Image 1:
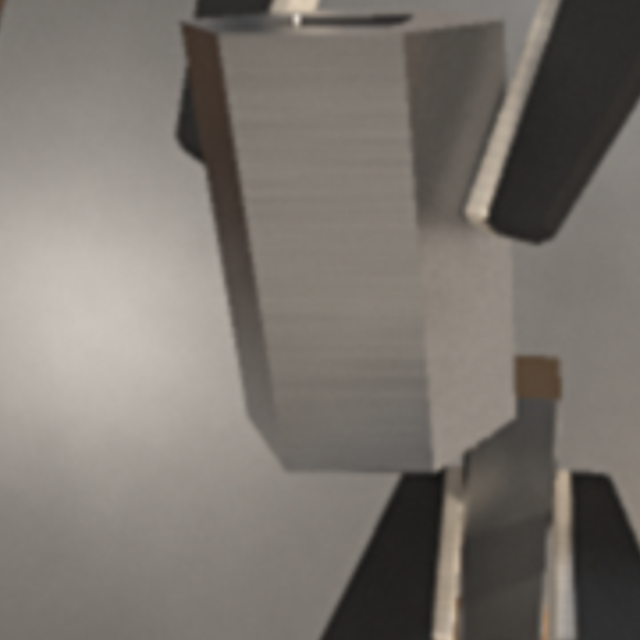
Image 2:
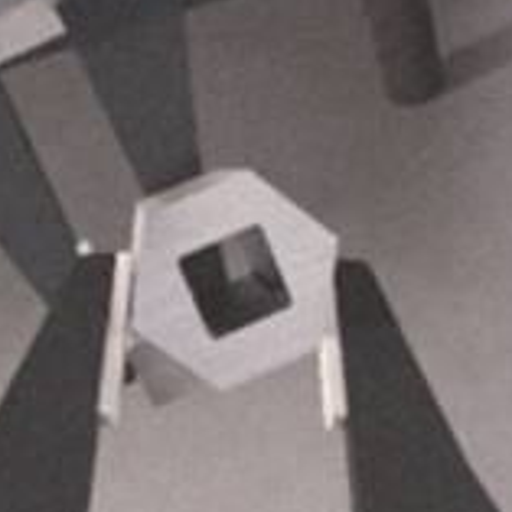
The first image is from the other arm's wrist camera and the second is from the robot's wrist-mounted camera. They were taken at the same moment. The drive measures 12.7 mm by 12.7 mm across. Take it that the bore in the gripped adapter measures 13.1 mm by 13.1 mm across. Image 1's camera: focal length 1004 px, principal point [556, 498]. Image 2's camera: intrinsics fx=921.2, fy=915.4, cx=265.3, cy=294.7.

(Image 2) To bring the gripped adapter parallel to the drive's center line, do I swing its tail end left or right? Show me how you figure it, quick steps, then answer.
Leading end at [206, 254]
30 mm back along its center line: [225, 272]
If it were straight, that would be at [207, 266]
The difference has a component of 17.9 px right
At about 6.51 px/mm, that's 17.9 / 6.51 = 2.7 mm
Its tail end leans asin(2.7 / 30) = 5° that way, so its leading end points left
=> left
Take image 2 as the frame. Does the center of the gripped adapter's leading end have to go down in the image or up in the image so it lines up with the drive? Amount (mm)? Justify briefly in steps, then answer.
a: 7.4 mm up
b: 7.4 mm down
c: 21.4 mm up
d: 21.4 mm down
Leading end at [206, 254], drive at [170, 366]
Gap along the axis ≈ 1.6 mm
Pushed straight on, it lands at [206, 253]
Its miss has a component of 112.1 px up in the image
Scale that way ≈ 5.23 px/mm
Offset = 112.1 / 5.23 = 21.4 mm
=> d
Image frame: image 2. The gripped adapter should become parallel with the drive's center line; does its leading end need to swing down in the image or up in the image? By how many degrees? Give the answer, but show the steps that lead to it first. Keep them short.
Leading end at [206, 254]
30 mm back along its center line: [225, 272]
If it were straight, that would be at [207, 266]
The difference has a component of 5.7 px down in the image
At about 6.44 px/mm, that's 5.7 / 6.44 = 0.9 mm
Its tail end leans asin(0.9 / 30) = 2° that way, so its leading end points up in the image
=> 2° down
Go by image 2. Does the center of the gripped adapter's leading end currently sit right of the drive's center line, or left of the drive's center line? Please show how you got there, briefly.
Leading end at [206, 254], drive at [170, 366]
Gap along the axis ≈ 1.6 mm
Pushed straight on, it lands at [206, 253]
Its miss has a component of 37.5 px right
Scale that way ≈ 5.32 px/mm
Offset = 37.5 / 5.32 = 7.0 mm
=> right
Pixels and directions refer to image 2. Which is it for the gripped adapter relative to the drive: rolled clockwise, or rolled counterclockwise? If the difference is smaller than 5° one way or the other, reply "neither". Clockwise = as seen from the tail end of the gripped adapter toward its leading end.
neither
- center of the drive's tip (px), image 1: [513, 375]
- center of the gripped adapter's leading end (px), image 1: [381, 419]
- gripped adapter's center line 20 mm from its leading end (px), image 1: [364, 251]
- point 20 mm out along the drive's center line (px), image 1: [520, 228]
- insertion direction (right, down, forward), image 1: [-0.07, 0.83, 0.55]
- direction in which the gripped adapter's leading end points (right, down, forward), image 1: [0.00, 0.87, 0.49]
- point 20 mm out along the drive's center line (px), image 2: [166, 388]
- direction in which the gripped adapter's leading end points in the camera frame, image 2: [-0.16, -0.14, 0.98]
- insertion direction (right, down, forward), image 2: [-0.07, -0.11, 0.99]
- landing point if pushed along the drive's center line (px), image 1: [381, 430]
